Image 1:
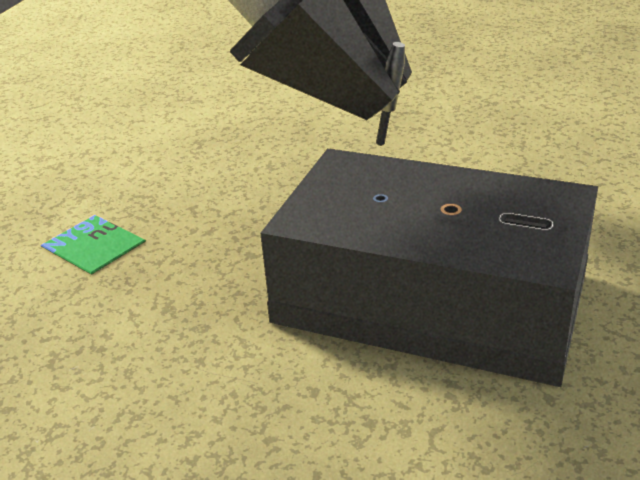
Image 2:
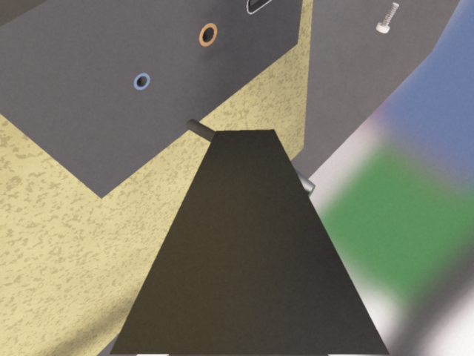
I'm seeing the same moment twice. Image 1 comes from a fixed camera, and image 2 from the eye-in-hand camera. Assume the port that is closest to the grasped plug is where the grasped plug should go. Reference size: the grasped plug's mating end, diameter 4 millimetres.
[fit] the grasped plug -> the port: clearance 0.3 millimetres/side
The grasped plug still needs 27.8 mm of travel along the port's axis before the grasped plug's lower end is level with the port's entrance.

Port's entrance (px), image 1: (380,198)
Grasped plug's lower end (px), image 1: (380,144)
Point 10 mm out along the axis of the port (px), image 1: (380,179)
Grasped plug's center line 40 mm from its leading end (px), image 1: (396,59)
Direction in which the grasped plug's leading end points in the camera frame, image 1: [-0.12, 0.80, 0.59]
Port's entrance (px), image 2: (141,81)
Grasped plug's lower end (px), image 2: (189,123)
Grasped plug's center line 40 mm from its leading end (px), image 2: (291,181)
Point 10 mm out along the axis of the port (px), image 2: (157,95)
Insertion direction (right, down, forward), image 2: [-0.69, -0.62, 0.37]
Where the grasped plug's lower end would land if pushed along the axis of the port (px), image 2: (142,81)
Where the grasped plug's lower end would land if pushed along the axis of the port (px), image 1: (380,198)
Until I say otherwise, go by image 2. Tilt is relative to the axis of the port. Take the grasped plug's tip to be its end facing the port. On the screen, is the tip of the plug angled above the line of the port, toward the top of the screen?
No
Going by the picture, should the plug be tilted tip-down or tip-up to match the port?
tip-up
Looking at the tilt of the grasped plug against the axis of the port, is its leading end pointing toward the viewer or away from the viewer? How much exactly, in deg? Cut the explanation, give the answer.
Toward, 1 degree
